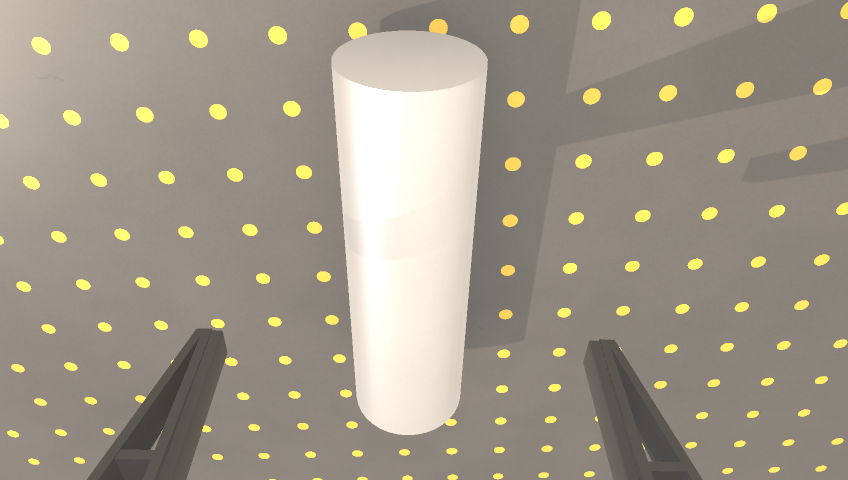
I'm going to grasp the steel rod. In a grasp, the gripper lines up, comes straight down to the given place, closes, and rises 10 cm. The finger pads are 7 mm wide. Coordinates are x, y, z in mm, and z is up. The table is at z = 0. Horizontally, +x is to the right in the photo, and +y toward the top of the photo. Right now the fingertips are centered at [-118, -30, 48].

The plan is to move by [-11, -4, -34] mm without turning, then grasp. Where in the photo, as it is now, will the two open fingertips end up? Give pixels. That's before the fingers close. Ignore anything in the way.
[218, 249] and [510, 258]

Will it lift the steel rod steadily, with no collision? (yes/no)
yes

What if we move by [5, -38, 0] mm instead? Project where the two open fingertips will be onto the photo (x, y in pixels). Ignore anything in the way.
[279, 451] and [582, 458]

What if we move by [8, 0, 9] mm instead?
[253, 377] and [635, 387]
